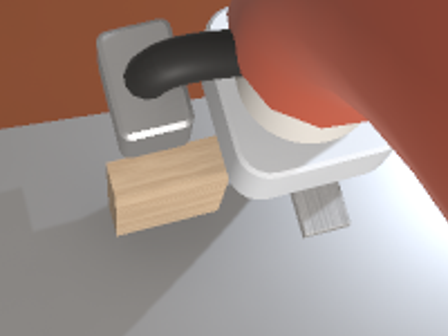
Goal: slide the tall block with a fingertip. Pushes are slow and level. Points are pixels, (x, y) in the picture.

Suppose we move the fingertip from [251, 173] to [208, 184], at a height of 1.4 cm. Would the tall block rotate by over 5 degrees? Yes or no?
No
